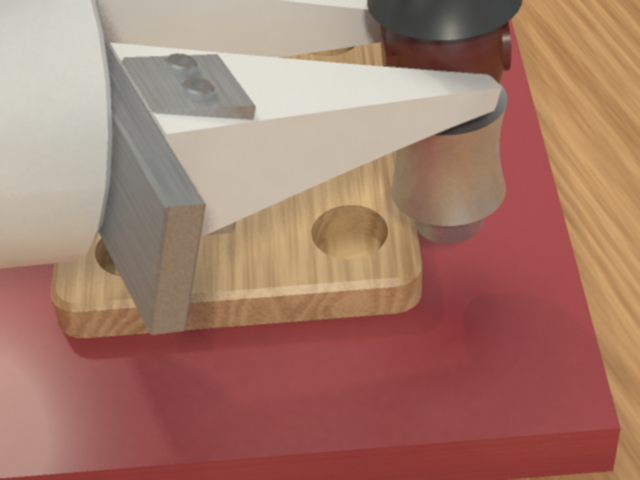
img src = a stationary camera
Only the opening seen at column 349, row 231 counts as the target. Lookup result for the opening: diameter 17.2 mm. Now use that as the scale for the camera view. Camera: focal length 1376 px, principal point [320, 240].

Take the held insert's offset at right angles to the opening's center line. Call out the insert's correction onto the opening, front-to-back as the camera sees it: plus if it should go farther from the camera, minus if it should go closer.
+5.4 mm
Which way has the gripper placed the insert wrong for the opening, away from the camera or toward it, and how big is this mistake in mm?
Toward the camera, 5.4 mm.
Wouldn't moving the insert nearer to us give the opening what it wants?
No
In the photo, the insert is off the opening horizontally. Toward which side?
The right side
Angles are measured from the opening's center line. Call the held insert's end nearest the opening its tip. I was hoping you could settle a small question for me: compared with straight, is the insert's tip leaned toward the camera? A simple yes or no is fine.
Yes
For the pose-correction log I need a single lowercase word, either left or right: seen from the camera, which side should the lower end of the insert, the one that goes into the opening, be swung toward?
left
